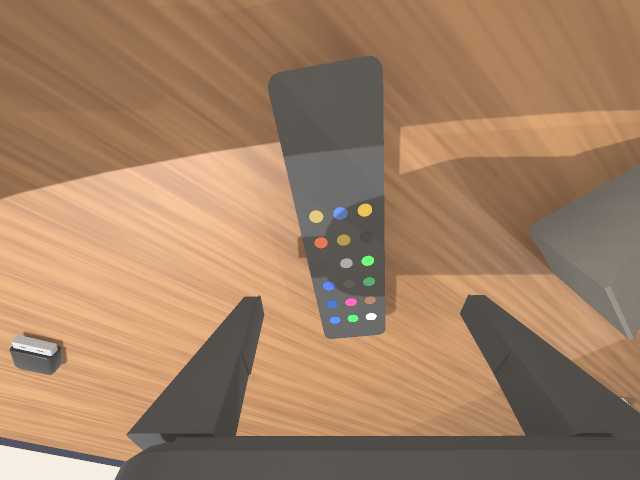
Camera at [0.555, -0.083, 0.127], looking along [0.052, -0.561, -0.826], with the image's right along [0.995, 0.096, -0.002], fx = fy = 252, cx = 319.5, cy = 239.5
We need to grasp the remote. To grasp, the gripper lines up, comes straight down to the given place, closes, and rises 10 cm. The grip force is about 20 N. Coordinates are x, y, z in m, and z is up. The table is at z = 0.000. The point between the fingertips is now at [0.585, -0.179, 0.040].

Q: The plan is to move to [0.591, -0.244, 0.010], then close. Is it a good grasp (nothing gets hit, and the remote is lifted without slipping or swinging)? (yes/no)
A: no

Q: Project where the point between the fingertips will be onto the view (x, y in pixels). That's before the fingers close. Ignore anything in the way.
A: [348, 332]

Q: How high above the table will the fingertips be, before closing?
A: 0.010 m

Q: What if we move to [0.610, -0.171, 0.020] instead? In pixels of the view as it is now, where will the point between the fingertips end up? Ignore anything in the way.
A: [403, 270]

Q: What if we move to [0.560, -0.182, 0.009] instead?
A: [313, 265]

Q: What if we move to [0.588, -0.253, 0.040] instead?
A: [345, 380]
